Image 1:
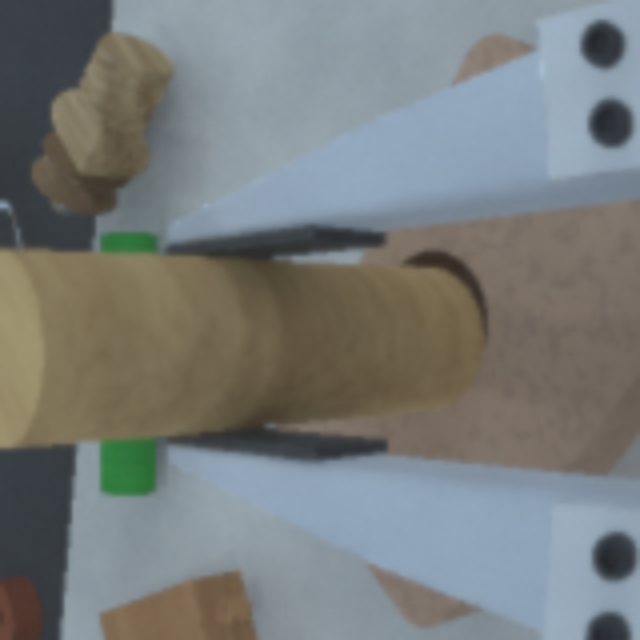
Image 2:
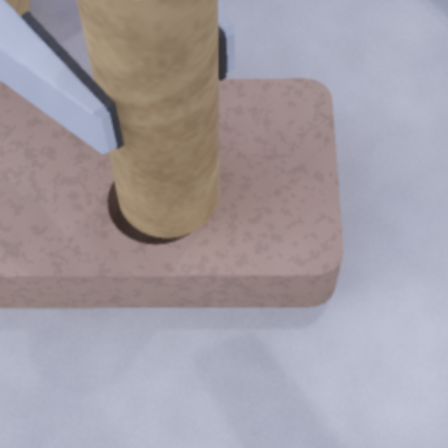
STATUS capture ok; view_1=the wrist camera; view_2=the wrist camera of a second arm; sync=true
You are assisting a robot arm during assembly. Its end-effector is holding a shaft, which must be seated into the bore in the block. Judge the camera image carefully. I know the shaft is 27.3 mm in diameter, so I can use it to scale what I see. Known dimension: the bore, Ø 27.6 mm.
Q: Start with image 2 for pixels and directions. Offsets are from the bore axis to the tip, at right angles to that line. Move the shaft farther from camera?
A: No
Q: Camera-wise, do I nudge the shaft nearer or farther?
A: nearer
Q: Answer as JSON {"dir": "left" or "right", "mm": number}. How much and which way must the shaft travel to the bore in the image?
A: {"dir": "left", "mm": 3}
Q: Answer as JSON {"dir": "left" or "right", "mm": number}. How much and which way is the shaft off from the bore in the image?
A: {"dir": "right", "mm": 3}
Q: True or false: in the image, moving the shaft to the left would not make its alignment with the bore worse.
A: True
